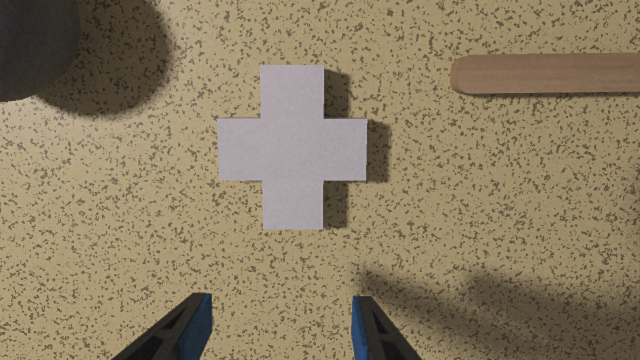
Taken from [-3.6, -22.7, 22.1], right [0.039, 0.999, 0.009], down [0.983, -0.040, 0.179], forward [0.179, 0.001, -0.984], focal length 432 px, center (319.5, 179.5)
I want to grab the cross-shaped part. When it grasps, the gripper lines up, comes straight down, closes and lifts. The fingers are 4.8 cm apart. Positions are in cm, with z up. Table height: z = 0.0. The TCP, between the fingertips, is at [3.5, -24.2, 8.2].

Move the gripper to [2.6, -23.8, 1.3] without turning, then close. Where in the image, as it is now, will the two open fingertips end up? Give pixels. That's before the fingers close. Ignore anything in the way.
[251, 227] and [347, 229]

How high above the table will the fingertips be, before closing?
1.3 cm

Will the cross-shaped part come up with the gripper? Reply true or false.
true

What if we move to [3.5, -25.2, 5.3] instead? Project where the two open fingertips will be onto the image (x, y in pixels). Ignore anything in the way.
[206, 278] and [322, 281]

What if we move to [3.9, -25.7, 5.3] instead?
[192, 288] and [309, 290]
